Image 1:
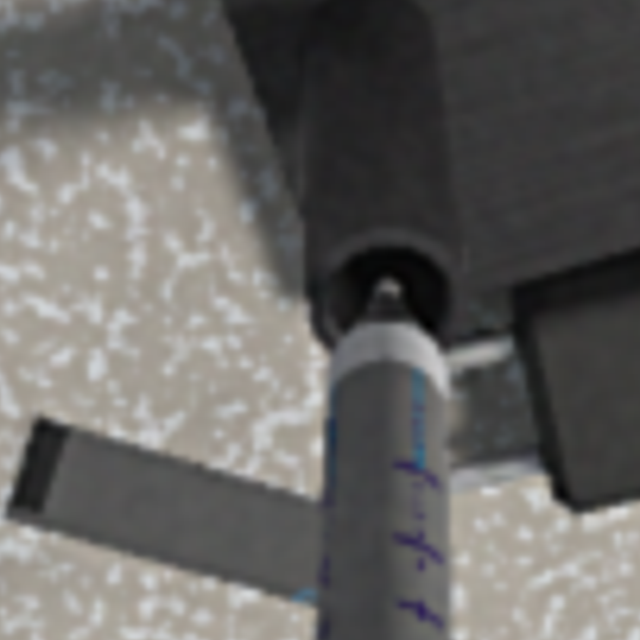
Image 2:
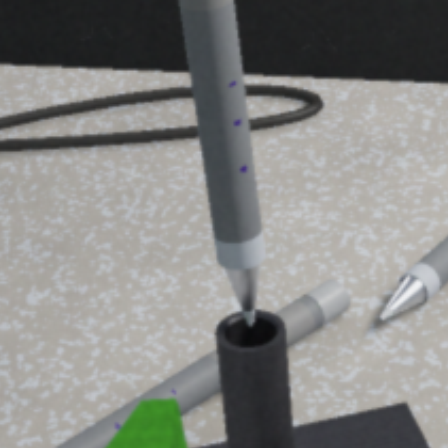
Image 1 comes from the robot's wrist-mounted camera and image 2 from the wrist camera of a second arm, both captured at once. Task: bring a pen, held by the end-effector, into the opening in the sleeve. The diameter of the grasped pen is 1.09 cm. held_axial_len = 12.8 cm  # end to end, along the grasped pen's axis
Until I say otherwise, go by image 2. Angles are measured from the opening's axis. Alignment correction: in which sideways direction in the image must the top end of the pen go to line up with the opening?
Right
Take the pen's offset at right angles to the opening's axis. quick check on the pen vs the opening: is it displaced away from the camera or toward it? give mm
away from the camera, 2.1 mm
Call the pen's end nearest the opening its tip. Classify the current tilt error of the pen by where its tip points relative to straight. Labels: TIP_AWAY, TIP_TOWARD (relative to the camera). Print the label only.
TIP_TOWARD
